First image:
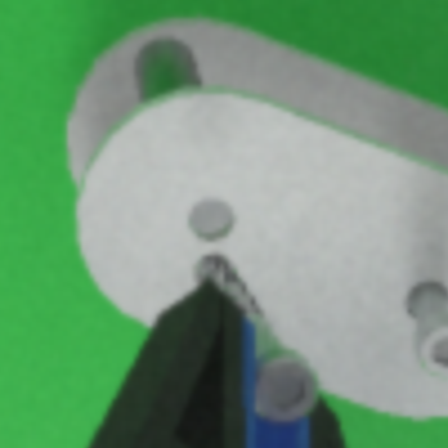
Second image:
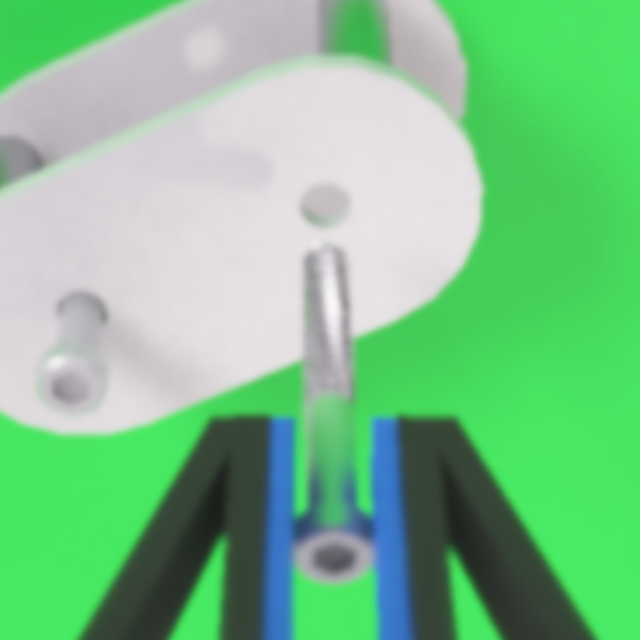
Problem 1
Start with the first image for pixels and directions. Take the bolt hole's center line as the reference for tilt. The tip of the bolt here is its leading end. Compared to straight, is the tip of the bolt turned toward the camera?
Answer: No

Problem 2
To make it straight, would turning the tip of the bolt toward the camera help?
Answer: Yes

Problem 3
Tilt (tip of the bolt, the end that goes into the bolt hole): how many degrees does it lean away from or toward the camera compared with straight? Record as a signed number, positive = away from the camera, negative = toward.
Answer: 4°

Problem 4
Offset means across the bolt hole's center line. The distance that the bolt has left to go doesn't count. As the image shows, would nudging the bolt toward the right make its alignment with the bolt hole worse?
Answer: No

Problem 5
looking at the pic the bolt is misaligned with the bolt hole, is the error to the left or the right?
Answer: to the left

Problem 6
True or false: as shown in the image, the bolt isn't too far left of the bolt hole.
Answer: False

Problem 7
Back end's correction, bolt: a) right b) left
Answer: b

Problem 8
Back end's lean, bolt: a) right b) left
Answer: a
